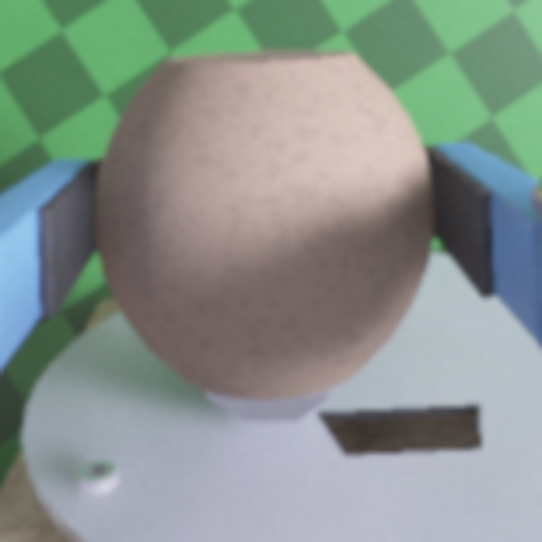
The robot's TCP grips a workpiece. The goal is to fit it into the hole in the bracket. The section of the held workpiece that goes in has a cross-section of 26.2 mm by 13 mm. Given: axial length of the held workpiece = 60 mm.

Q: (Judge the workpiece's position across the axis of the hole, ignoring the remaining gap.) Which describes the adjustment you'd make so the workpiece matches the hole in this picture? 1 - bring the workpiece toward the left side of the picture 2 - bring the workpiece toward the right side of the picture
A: 2
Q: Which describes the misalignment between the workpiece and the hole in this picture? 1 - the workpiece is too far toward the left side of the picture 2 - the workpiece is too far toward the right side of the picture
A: 1
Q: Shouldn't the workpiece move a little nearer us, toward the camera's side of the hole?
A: Yes
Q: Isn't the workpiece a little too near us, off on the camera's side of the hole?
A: No
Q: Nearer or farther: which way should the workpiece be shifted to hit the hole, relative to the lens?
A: Nearer
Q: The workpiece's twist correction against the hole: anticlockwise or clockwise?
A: The twist correction is anticlockwise.
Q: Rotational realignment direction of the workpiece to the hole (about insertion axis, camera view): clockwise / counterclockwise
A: counterclockwise
